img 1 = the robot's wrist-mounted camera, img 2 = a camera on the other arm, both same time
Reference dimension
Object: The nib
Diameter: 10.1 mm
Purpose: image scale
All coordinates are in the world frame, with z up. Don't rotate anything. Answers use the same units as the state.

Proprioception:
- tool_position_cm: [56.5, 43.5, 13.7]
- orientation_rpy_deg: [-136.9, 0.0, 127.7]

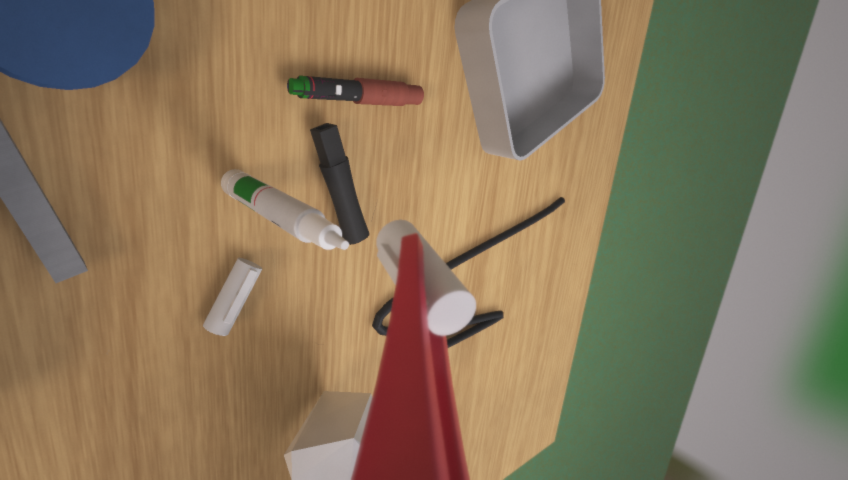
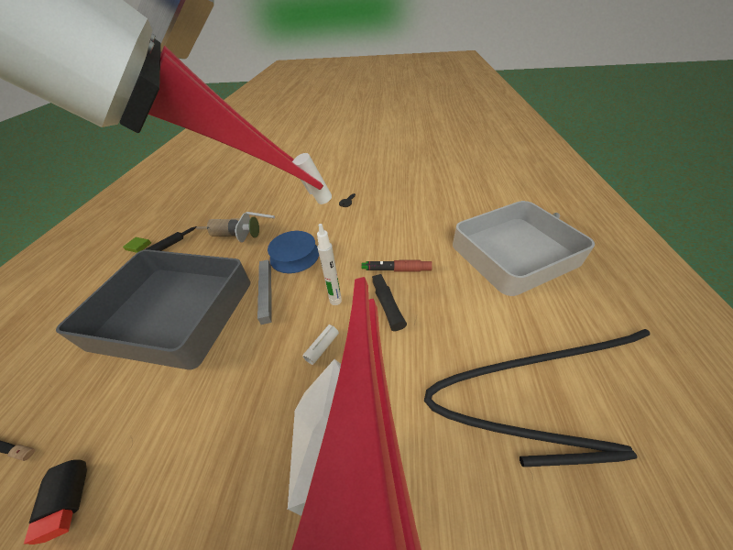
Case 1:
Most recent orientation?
[-136.9, 0.0, 127.7]
